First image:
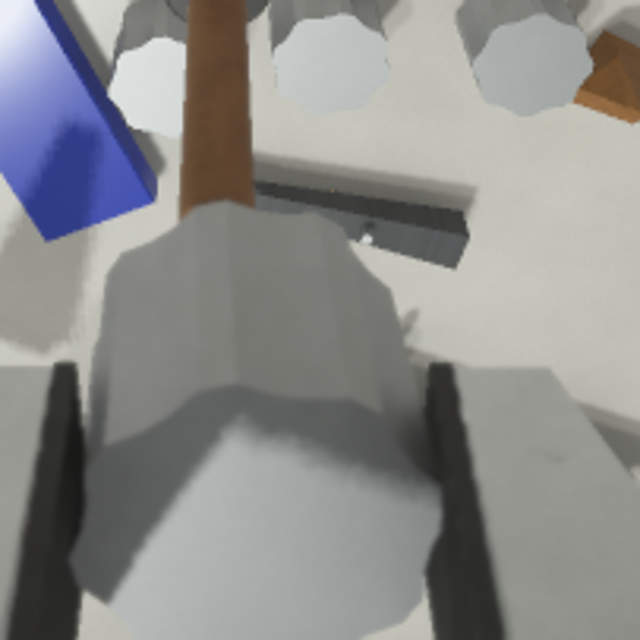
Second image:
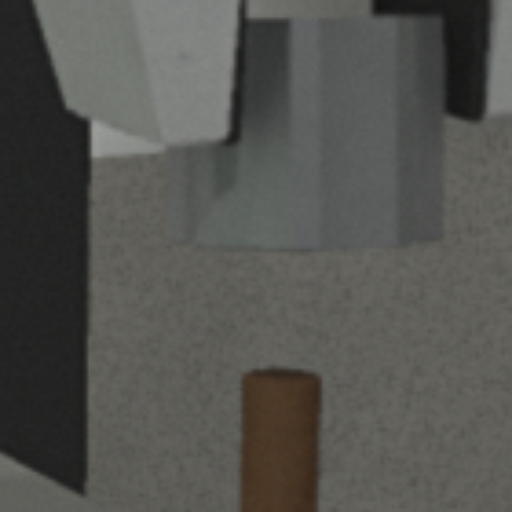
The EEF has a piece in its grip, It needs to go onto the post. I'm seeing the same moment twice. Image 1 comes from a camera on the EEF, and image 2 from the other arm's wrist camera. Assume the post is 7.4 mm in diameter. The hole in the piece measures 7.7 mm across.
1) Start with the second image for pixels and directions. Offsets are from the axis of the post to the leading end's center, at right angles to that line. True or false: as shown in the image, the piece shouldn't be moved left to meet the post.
False
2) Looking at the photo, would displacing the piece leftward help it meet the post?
Yes
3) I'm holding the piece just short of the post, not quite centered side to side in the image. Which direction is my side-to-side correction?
Leftward.
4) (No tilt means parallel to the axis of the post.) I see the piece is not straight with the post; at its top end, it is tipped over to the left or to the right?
It is tipped to the left.
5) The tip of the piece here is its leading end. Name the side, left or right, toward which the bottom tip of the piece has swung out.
right
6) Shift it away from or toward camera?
Toward
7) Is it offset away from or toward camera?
Away
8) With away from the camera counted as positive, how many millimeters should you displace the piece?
-1.5 mm
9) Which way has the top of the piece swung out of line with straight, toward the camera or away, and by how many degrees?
Away from the camera, 6°
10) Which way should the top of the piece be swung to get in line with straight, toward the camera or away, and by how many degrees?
Toward the camera, 6°
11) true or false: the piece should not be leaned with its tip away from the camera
false
